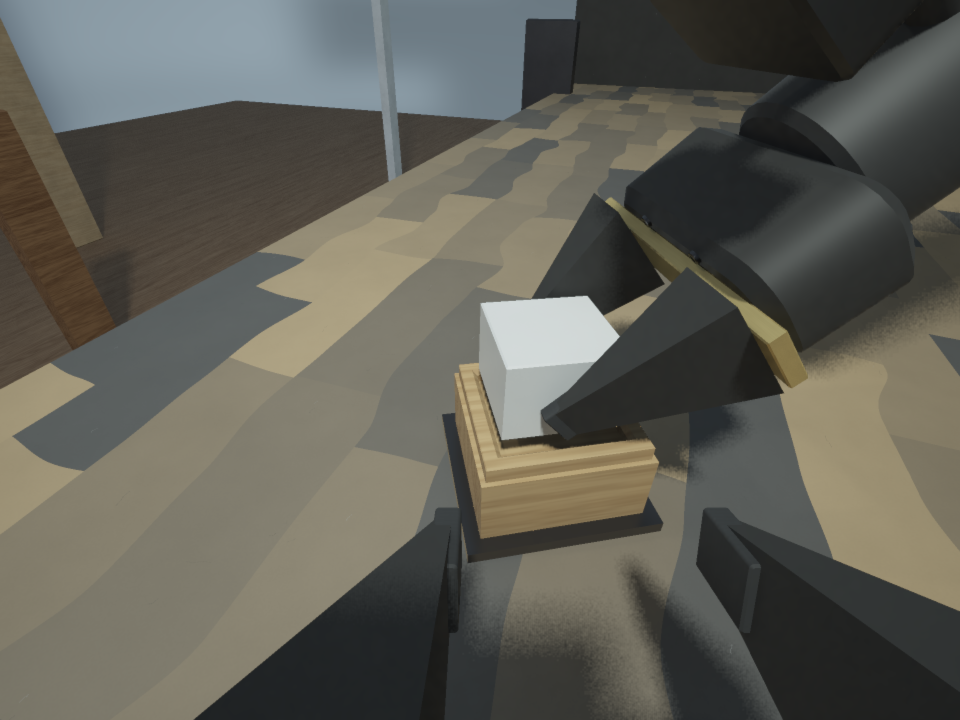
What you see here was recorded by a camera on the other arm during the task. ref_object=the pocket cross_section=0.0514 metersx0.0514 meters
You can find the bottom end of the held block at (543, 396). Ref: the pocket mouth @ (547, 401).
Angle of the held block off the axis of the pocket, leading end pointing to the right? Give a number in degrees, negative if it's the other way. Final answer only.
-1
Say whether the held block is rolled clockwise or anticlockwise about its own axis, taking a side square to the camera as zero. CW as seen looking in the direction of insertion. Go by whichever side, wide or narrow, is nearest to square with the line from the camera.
anticlockwise
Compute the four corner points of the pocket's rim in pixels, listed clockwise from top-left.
(477, 372), (582, 360), (629, 436), (501, 453)
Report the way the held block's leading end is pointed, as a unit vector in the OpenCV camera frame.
[-0.02, 0.82, 0.57]
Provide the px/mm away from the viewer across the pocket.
1.5
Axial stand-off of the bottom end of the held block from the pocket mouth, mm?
3.3 mm
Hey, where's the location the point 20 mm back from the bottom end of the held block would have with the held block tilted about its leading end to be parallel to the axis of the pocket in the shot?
(547, 357)
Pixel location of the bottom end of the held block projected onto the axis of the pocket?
(547, 395)
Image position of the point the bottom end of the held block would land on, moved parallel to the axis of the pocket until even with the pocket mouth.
(542, 402)
